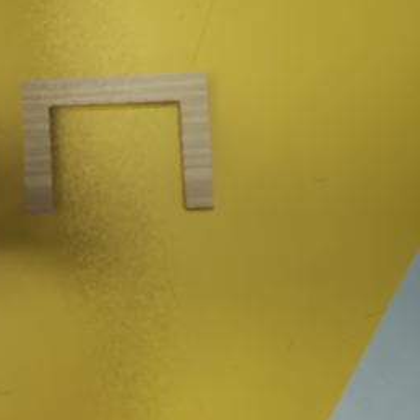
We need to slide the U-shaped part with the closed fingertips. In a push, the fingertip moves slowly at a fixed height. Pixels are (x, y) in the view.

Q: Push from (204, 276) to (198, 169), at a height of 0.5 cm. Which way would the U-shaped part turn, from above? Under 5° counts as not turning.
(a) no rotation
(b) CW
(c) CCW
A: c
